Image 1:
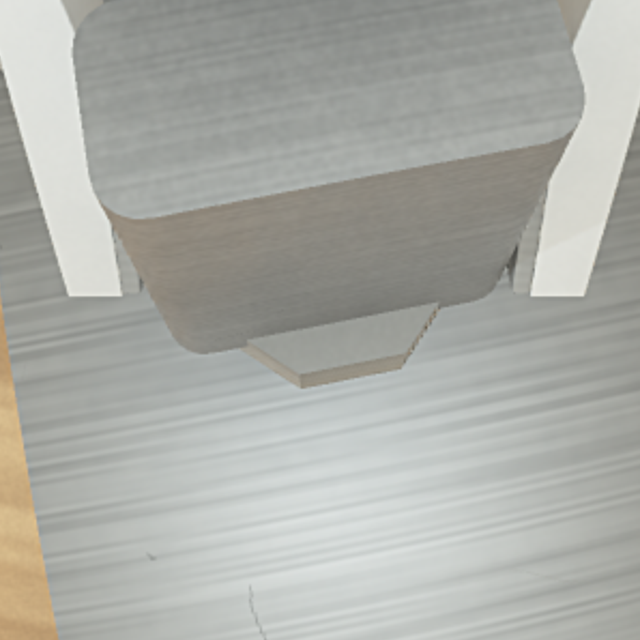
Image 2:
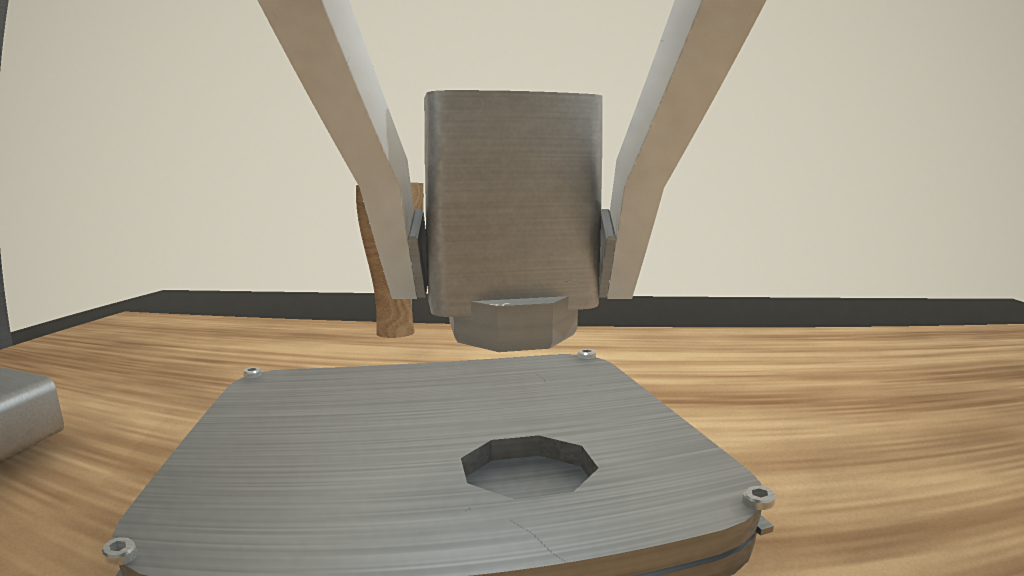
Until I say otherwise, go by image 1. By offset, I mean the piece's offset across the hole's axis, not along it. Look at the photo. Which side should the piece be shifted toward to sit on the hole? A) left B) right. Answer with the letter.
A

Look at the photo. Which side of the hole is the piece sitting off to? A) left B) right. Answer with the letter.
B

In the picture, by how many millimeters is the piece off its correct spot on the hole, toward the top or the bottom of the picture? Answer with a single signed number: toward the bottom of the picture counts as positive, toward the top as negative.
+15.2 mm

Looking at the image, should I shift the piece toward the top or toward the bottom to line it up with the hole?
Shift it toward the top of the image.

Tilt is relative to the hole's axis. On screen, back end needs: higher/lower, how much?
Lower, 4°

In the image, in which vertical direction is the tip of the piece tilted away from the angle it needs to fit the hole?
Down
